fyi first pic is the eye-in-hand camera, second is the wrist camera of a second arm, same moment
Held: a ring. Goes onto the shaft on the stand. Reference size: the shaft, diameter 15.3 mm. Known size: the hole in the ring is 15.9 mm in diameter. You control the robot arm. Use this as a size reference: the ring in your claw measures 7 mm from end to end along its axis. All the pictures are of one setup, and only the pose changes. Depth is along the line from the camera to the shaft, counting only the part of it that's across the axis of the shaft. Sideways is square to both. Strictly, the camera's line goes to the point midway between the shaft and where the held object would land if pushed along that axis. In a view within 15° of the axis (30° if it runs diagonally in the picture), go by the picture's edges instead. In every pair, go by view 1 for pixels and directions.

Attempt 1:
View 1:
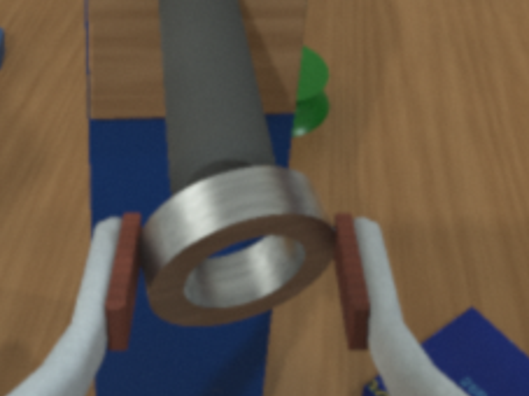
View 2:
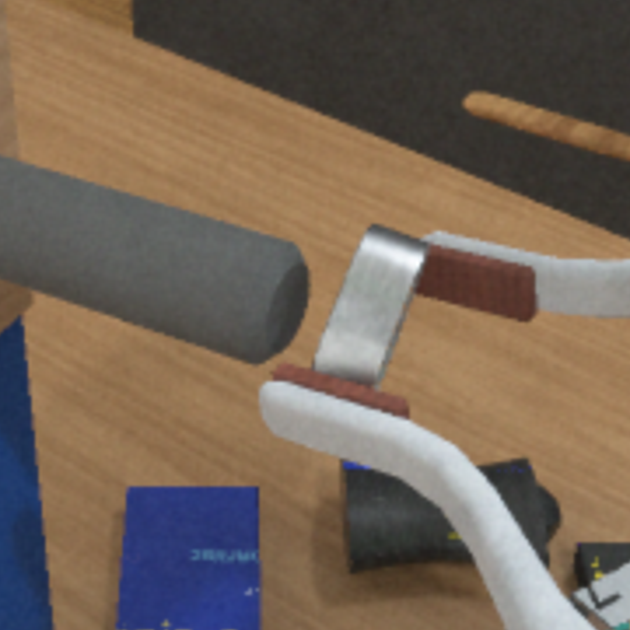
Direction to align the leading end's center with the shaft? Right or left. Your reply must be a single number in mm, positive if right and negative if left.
0.1
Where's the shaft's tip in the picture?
(225,190)

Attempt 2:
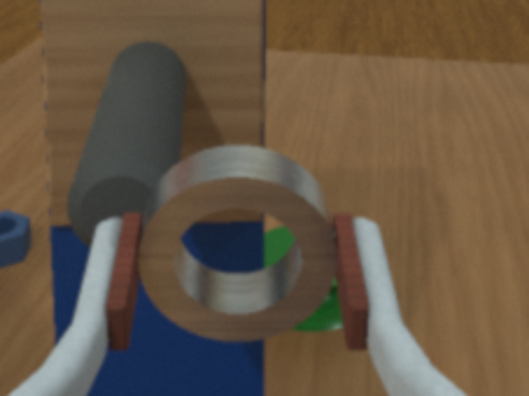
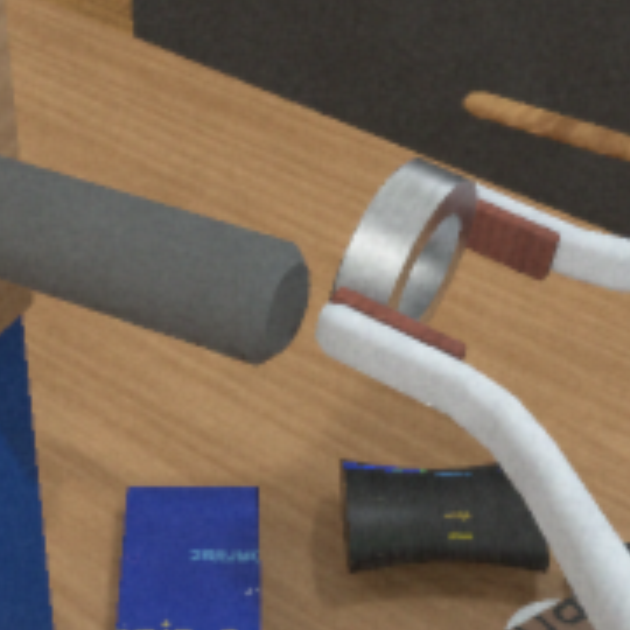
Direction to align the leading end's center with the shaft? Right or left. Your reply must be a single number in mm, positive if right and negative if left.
-15.8
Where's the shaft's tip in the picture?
(120,214)

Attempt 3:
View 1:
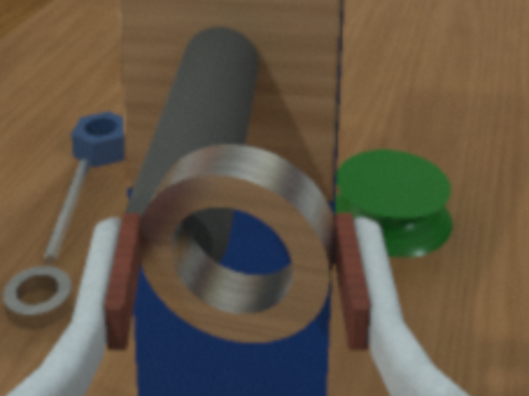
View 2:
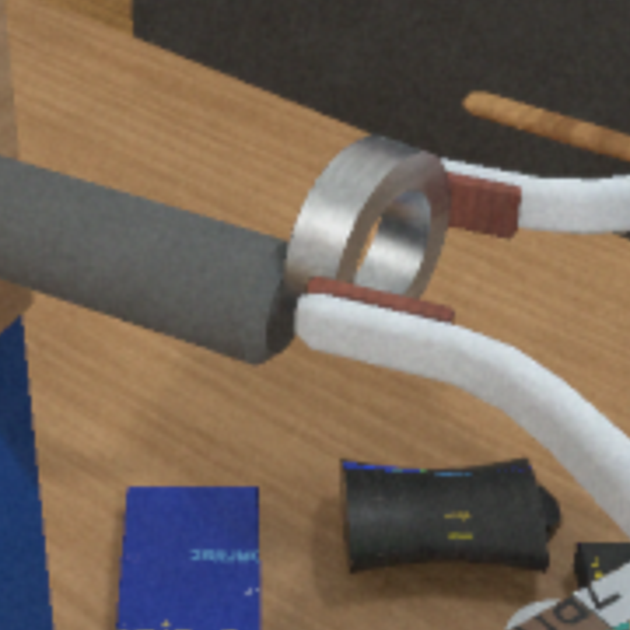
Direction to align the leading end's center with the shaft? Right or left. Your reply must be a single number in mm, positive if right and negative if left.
-9.1
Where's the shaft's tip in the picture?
(172,242)

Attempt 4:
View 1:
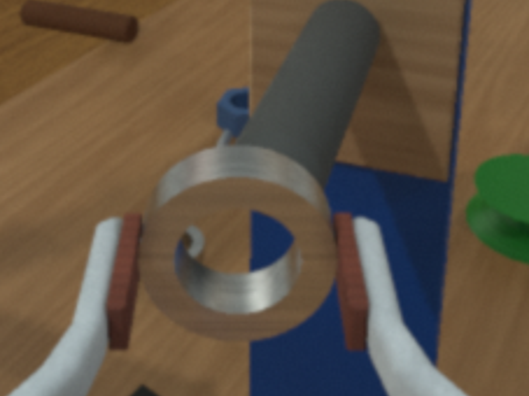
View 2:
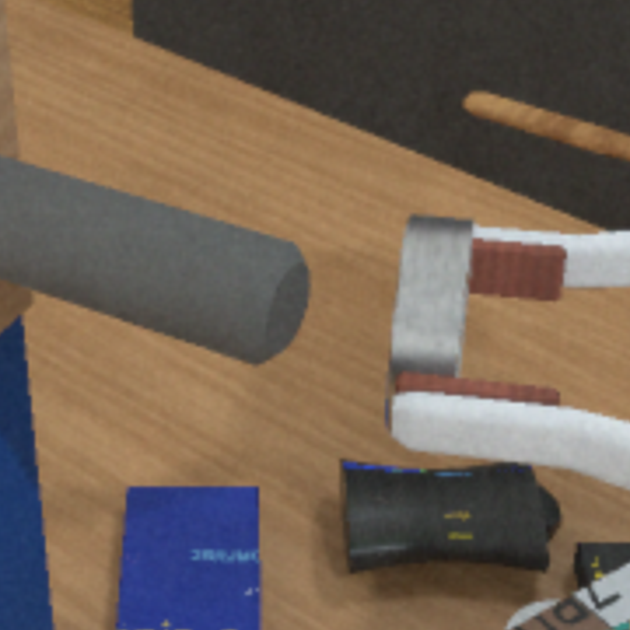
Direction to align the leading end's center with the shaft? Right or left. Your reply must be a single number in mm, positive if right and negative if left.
1.6
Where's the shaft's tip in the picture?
(271,183)

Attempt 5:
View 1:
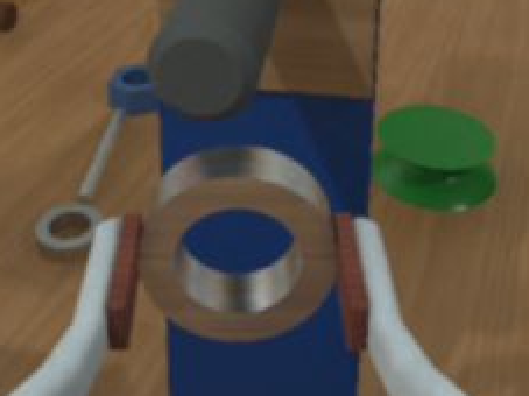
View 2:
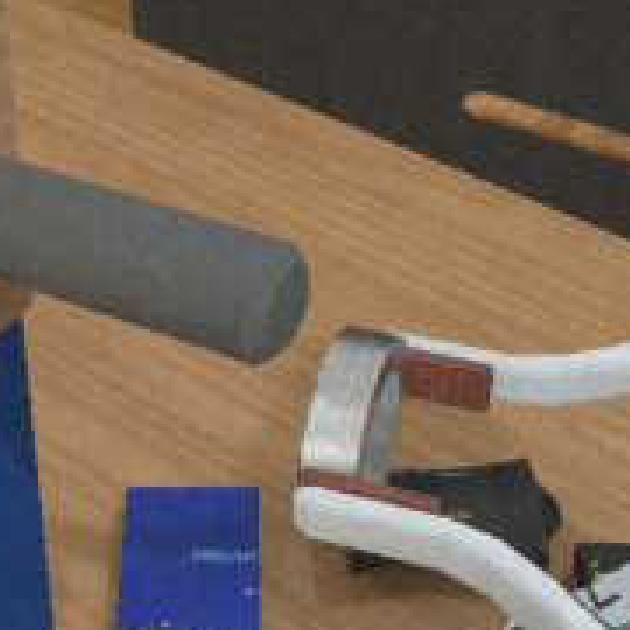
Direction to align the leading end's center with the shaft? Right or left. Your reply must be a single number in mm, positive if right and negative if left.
-10.8
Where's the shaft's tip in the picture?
(199,77)

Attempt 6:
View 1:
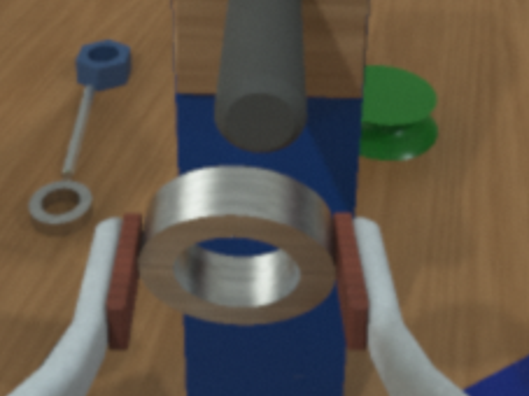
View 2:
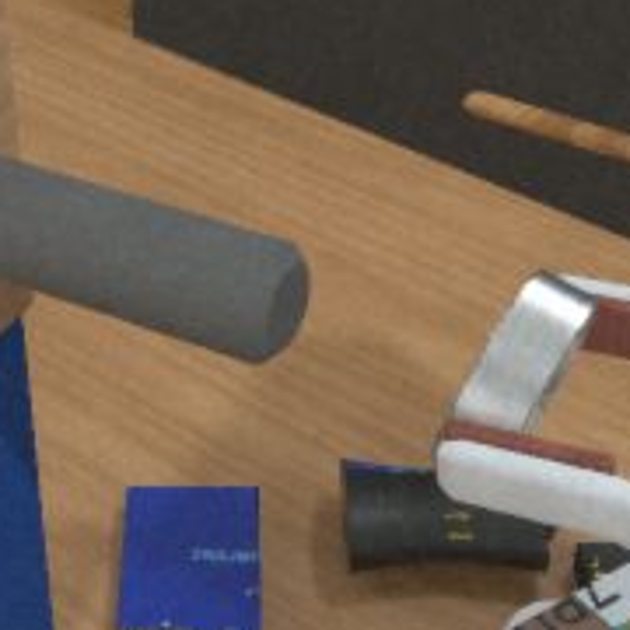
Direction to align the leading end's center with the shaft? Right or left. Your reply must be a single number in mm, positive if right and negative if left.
2.3
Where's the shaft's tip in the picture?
(260,122)
